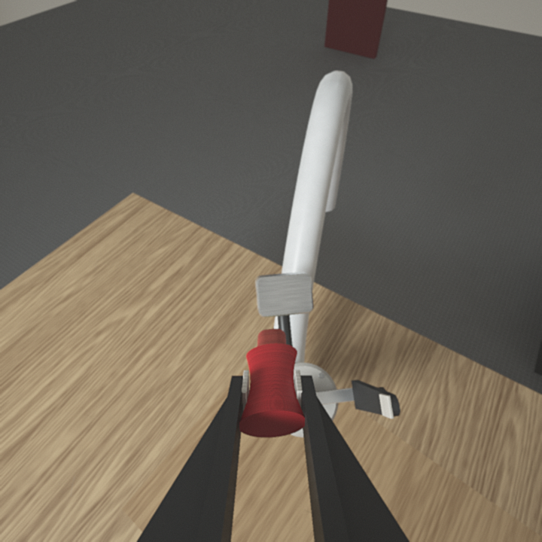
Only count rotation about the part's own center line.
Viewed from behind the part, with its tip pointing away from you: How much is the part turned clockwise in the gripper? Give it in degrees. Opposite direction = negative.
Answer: -6
